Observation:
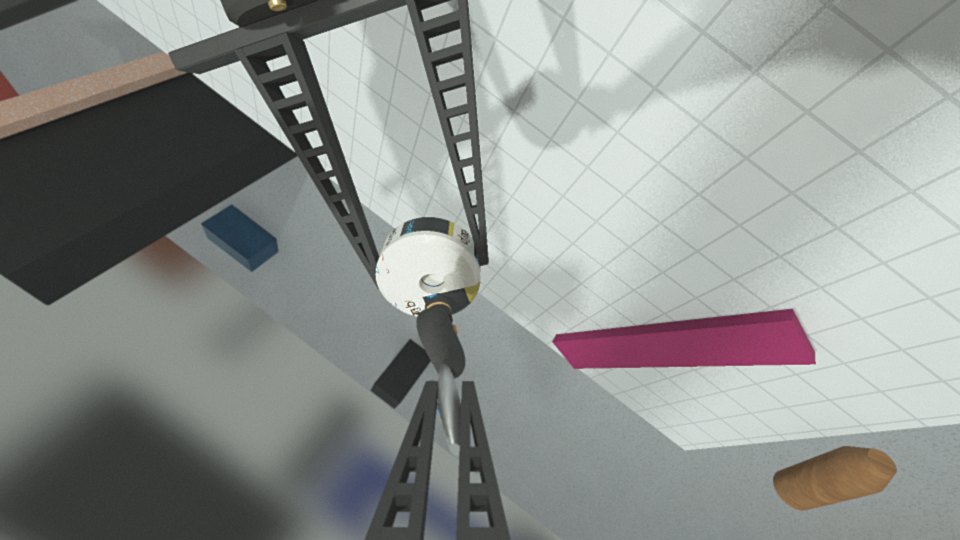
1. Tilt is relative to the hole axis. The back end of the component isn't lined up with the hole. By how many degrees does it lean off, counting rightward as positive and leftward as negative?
+9°
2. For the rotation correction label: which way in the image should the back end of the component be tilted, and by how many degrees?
Left, 9°
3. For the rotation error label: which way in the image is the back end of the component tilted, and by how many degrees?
Right, 9°
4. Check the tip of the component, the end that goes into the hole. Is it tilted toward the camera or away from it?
Away from it
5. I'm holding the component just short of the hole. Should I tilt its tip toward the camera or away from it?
Toward the camera.
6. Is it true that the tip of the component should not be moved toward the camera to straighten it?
No
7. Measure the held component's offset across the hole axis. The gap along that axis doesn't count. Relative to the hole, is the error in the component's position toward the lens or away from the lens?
Away from the lens
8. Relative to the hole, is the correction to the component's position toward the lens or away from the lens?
Toward the lens
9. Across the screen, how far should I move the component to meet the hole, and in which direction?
3.2 mm to the left
